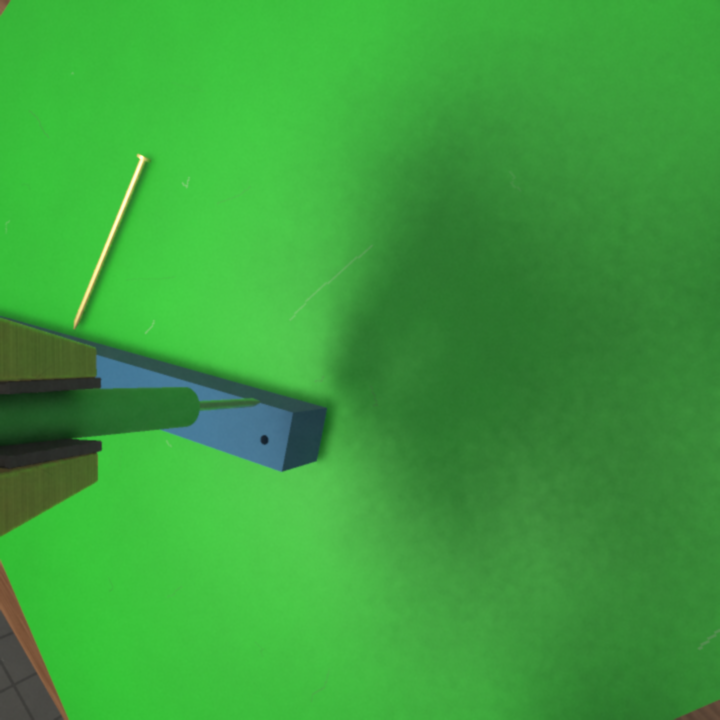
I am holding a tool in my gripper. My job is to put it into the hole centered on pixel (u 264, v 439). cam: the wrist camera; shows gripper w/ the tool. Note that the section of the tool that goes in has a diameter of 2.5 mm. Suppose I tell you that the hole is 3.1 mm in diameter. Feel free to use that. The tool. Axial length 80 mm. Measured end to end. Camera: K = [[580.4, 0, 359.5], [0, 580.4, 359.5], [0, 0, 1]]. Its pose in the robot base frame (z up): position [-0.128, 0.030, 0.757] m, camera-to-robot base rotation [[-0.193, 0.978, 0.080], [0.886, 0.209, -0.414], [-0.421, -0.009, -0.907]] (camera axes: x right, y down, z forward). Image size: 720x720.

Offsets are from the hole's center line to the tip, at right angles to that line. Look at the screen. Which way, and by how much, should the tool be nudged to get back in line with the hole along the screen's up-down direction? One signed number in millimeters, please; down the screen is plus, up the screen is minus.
+11.3 mm
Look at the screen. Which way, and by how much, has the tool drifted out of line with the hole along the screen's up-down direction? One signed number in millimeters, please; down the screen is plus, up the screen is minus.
-11.3 mm
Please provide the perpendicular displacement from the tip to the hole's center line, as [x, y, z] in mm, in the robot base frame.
[13.9, -4.5, 0.0]
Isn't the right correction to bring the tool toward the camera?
No
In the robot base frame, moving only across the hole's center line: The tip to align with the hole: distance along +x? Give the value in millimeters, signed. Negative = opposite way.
+13.9
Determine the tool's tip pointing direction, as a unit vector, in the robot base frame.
[0.00, 0.06, -1.00]
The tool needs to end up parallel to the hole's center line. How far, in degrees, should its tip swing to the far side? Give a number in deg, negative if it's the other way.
+3
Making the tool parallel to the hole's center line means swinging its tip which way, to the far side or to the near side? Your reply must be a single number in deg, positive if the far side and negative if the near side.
+3
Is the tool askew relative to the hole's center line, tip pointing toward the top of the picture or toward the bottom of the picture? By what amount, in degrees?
Down, 1°
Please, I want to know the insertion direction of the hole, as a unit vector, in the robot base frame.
[0.00, 0.00, -1.00]
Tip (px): [260, 402]
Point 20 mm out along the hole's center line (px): [223, 448]
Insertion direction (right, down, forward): [0.42, 0.01, 0.91]
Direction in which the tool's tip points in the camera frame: [0.47, 0.03, 0.88]
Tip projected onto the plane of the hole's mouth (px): [284, 399]
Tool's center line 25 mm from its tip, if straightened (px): [202, 407]
